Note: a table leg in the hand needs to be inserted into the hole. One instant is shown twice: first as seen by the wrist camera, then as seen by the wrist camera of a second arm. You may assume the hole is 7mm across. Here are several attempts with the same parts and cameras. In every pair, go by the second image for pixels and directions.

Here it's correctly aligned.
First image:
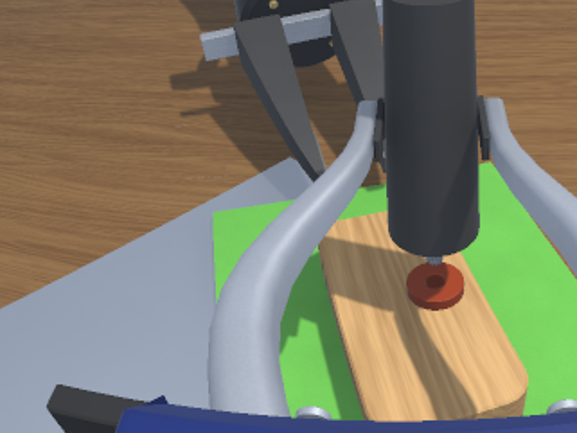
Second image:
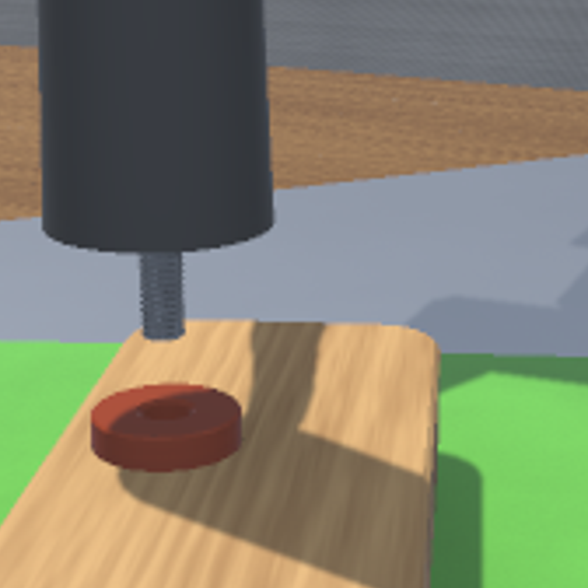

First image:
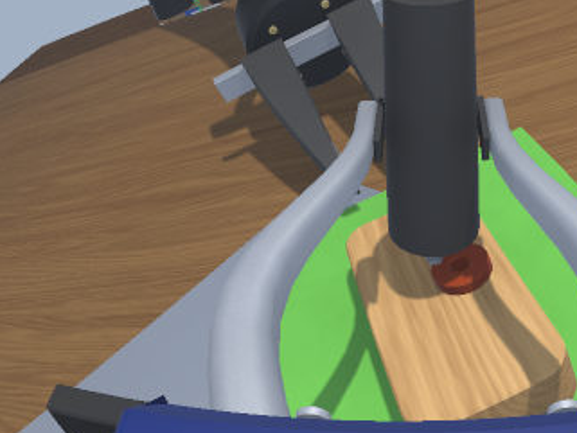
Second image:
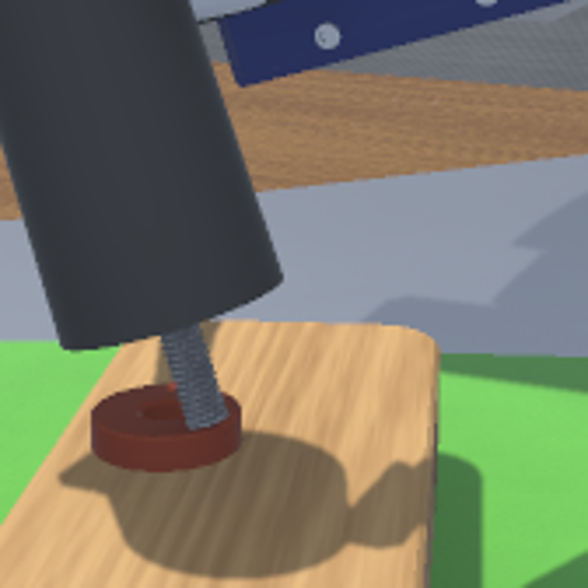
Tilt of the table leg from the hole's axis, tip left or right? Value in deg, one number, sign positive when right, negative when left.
+15
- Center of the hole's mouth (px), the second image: [166, 408]
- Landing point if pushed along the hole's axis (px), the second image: [208, 427]

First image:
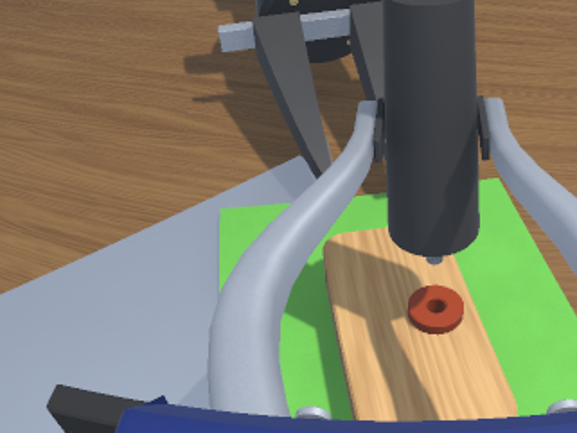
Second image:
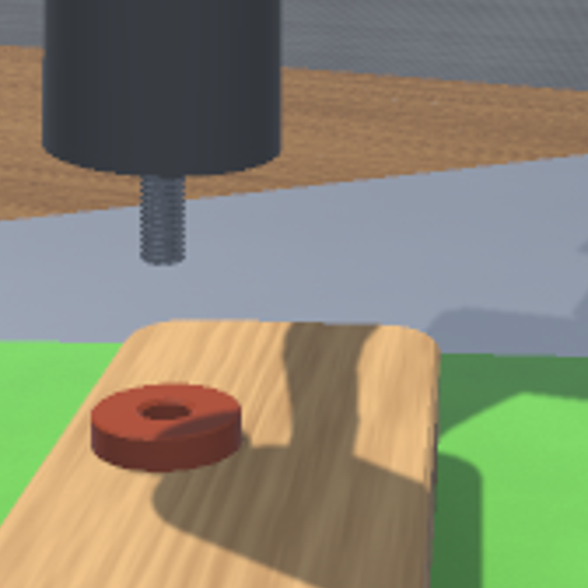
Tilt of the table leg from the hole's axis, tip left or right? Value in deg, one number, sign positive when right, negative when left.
-2
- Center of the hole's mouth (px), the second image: [166, 408]
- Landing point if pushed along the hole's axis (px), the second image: [168, 416]

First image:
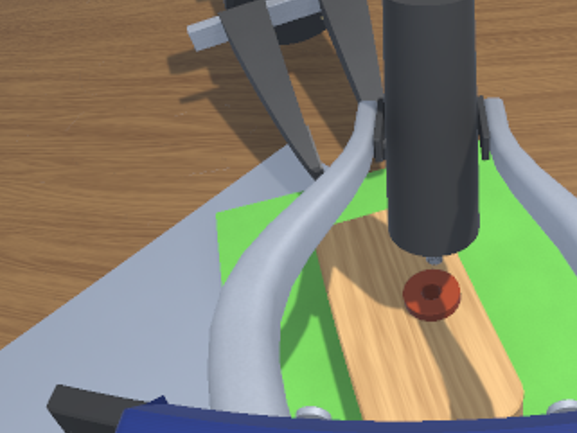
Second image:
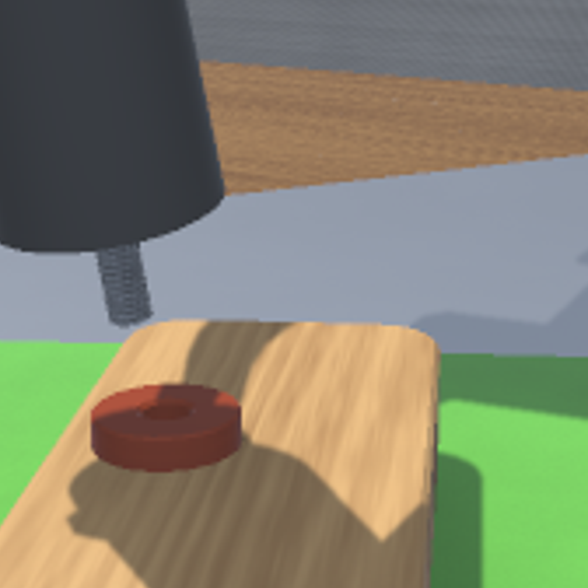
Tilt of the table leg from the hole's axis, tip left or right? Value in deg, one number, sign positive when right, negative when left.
+8
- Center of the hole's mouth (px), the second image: [166, 408]
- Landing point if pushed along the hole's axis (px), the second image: [135, 415]

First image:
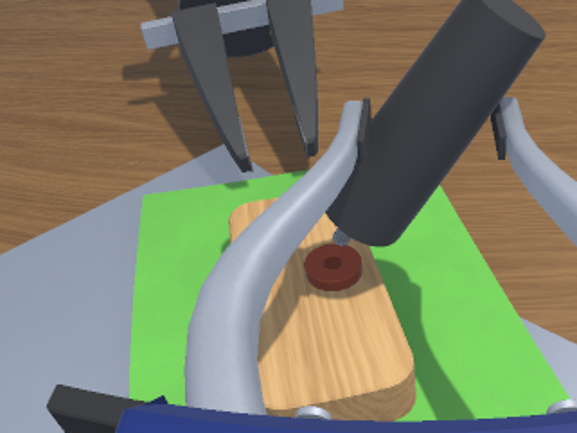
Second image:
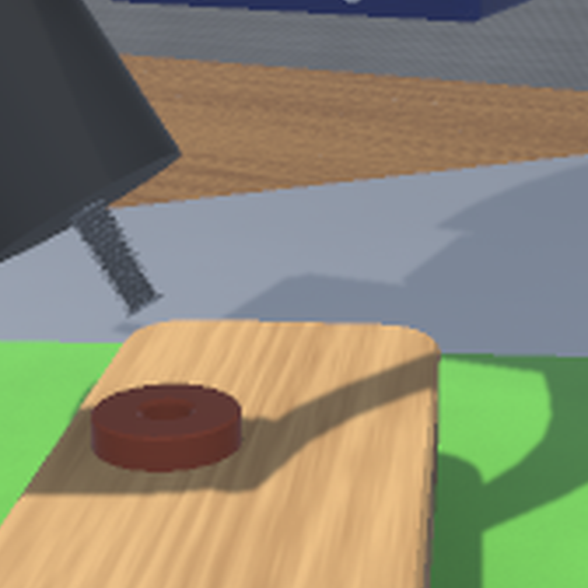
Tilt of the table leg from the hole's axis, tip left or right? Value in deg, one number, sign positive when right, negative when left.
+29
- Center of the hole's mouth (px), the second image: [166, 408]
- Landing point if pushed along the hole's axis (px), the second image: [149, 397]

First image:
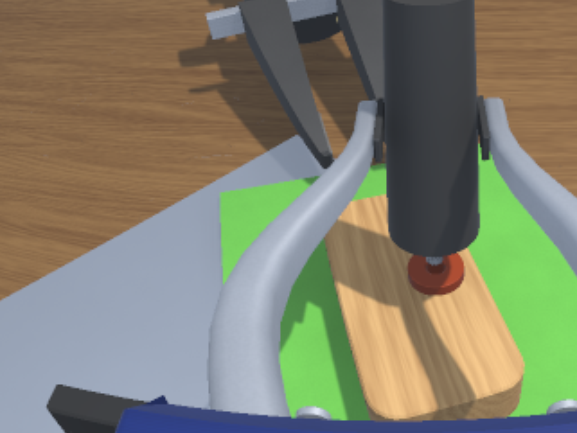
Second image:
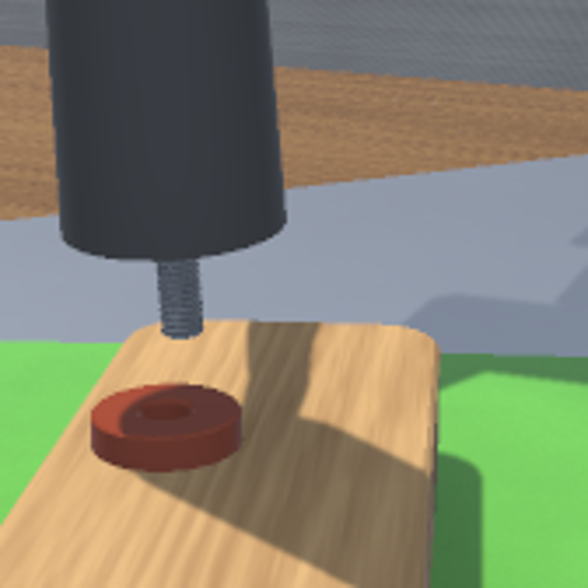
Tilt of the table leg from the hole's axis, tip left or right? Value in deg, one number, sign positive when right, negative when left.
+2
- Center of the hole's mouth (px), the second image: [166, 408]
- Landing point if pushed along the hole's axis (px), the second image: [184, 395]
